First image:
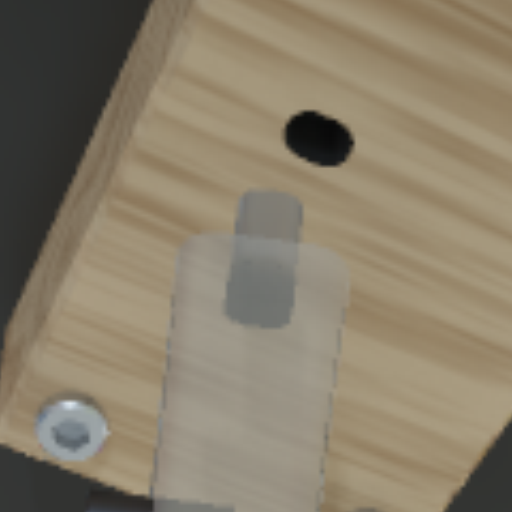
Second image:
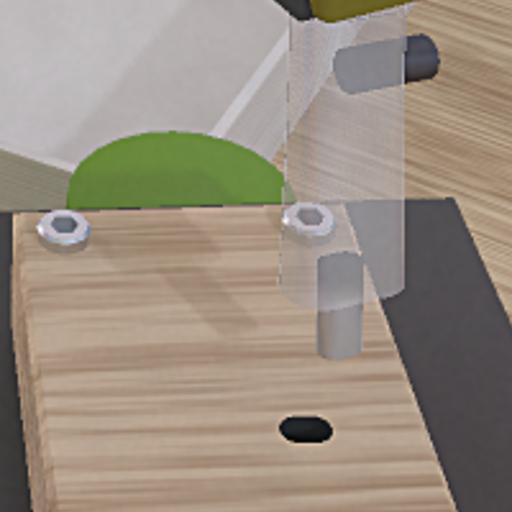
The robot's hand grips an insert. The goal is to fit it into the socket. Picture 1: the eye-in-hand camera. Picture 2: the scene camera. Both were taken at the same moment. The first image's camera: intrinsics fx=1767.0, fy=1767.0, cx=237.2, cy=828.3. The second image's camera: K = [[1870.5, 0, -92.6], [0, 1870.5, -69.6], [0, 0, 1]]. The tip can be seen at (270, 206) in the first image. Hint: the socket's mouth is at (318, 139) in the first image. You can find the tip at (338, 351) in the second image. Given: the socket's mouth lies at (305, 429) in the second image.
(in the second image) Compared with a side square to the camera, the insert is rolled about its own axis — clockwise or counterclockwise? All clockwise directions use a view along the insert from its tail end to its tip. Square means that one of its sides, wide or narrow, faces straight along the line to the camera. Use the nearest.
counterclockwise
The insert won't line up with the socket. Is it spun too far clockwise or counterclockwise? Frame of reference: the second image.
It's spun 21° too far counterclockwise.
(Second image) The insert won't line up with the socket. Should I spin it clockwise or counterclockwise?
Spin it 21° clockwise.
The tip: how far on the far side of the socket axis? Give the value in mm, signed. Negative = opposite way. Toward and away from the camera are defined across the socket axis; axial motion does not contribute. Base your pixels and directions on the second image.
3.0
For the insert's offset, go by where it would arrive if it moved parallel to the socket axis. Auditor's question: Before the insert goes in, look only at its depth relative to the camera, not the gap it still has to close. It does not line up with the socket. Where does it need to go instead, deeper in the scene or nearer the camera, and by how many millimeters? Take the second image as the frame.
Nearer the camera, 3.0 mm
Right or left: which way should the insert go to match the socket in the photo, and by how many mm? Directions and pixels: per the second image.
Left, 2.2 mm
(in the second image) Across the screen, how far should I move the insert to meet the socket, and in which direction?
2.2 mm to the left
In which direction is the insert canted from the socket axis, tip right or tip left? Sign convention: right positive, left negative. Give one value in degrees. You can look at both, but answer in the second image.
5
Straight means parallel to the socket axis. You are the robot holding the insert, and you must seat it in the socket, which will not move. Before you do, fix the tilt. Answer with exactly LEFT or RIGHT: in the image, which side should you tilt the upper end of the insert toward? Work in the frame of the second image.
RIGHT
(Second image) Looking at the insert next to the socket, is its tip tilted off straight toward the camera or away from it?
Its tip is tilted off toward the camera.
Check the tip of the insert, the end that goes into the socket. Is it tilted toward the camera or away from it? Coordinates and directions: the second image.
Toward the camera
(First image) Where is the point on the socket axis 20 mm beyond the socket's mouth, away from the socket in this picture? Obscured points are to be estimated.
(328, 287)
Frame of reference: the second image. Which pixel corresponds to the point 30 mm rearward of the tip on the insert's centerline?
(346, 69)
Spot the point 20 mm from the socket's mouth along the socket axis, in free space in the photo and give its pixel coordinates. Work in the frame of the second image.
(324, 277)
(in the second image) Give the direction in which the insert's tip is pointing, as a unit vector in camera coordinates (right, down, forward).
[0.04, 0.96, 0.26]
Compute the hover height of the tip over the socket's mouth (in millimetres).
8.4 mm
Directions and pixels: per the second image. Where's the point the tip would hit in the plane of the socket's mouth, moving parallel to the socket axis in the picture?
(330, 412)
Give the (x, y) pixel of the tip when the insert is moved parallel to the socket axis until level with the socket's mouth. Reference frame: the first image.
(268, 147)
